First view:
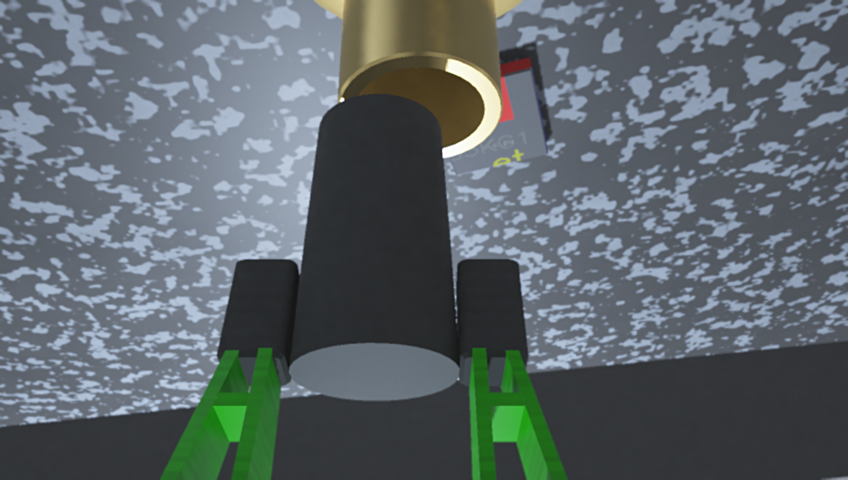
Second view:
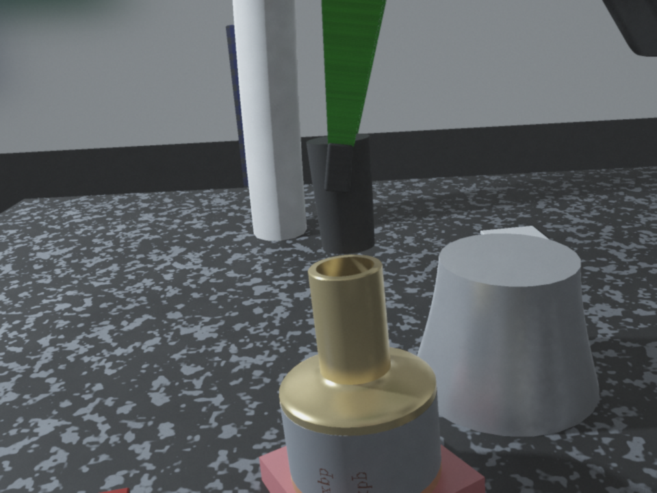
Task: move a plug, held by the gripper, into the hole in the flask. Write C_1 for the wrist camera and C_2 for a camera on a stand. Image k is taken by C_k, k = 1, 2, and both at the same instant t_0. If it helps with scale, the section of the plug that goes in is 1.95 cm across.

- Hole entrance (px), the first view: (420, 112)
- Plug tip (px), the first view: (380, 134)
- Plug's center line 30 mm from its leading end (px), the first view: (376, 324)
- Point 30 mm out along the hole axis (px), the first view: (421, 291)
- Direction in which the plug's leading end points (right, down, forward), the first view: [-0.01, -0.87, 0.49]
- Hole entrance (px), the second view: (344, 266)
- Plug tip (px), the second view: (348, 245)
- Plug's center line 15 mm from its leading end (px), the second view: (344, 203)
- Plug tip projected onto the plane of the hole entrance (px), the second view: (350, 260)
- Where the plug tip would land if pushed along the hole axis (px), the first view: (381, 106)
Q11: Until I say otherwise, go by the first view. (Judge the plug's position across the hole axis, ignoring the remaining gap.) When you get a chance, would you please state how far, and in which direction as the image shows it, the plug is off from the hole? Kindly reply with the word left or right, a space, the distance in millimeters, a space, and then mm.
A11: left 6 mm
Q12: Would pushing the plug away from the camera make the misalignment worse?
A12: No
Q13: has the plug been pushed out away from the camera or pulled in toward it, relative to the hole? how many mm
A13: pulled in toward the camera, 1 mm
